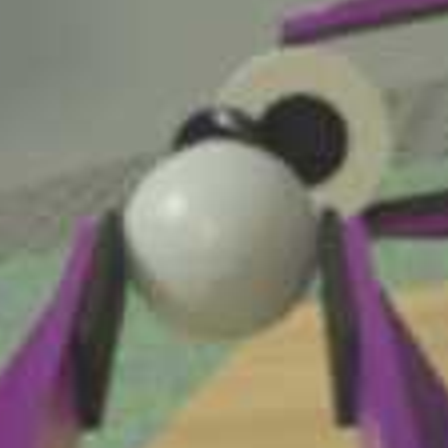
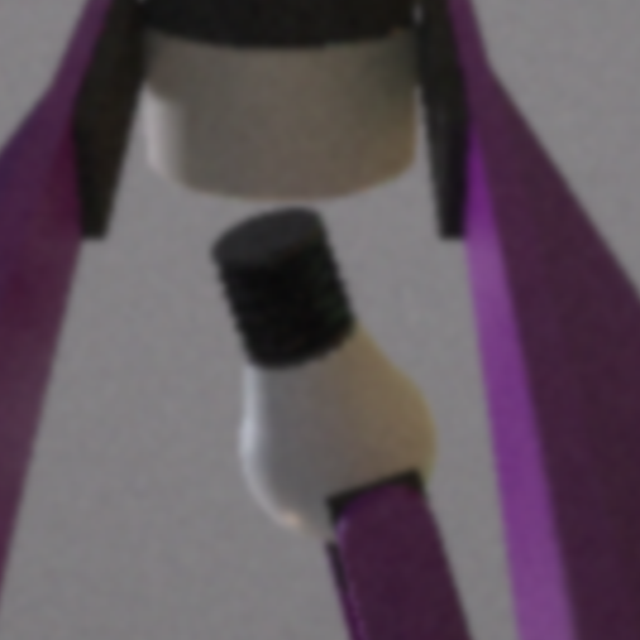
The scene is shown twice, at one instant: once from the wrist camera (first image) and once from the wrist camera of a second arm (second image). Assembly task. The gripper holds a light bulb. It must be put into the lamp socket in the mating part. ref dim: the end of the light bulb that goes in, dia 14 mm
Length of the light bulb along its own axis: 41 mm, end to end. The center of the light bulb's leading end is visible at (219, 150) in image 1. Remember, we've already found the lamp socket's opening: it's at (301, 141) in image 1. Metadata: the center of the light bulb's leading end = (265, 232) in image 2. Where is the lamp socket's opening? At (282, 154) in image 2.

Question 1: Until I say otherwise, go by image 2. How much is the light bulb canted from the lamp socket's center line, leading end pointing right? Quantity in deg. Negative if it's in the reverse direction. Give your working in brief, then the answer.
Leading end at (265, 232)
30 mm back along its center line: (341, 451)
If it were straight, that would be at (268, 460)
The difference has a component of 72.7 px right
At about 8.29 px/mm, that's 72.7 / 8.29 = 8.8 mm
Its back end leans asin(8.8 / 30) = 17° that way, so its leading end points left
Answer: -17
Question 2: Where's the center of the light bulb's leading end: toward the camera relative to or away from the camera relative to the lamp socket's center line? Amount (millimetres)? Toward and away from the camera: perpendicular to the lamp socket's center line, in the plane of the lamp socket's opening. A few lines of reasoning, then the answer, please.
Leading end at (265, 232), lamp socket at (282, 154)
Gap along the axis ≈ 13.4 mm
Pushed straight in, it lands at (263, 120)
Its miss has a component of 34.9 px away from the camera
Scale that way ≈ 3.08 px/mm
Offset = 34.9 / 3.08 = 11.3 mm
Answer: Away, 11.3 mm
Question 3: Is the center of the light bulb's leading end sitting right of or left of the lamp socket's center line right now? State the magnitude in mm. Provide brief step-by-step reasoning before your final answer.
Leading end at (265, 232), lamp socket at (282, 154)
Gap along the axis ≈ 13.4 mm
Pushed straight in, it lands at (263, 120)
Its miss has a component of 18.2 px left
Scale that way ≈ 9.35 px/mm
Offset = 18.2 / 9.35 = 1.9 mm
Answer: Left, 1.9 mm
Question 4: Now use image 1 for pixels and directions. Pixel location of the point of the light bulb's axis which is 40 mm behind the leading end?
(223, 286)
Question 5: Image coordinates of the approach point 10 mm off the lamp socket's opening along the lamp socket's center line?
(302, 147)
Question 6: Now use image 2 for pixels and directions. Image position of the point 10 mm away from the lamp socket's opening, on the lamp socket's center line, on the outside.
(283, 244)
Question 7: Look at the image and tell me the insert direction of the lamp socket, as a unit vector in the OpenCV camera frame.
[0.00, -0.97, -0.24]
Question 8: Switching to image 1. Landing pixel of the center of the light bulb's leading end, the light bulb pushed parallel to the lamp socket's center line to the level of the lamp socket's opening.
(224, 141)
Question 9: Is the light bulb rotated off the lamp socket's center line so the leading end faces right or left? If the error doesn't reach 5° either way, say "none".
none
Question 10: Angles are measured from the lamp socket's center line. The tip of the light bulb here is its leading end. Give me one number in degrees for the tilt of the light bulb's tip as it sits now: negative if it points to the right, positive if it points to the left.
+3°
